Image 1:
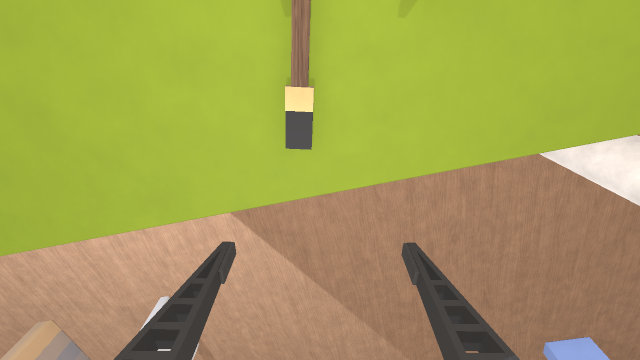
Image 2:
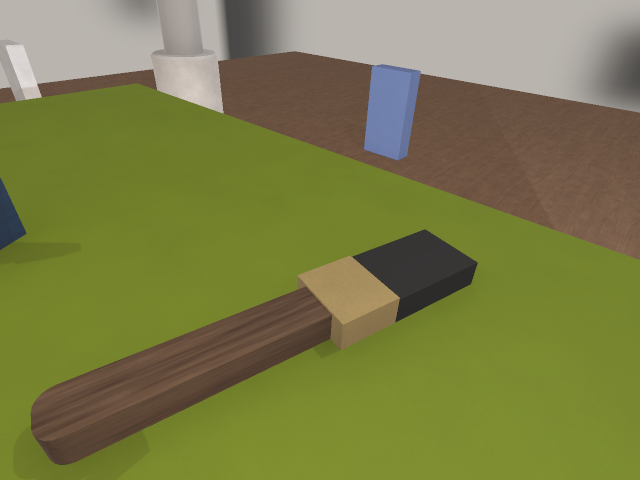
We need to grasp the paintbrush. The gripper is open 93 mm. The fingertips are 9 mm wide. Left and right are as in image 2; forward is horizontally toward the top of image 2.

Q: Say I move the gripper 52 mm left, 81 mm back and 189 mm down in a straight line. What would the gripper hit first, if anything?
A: Nothing
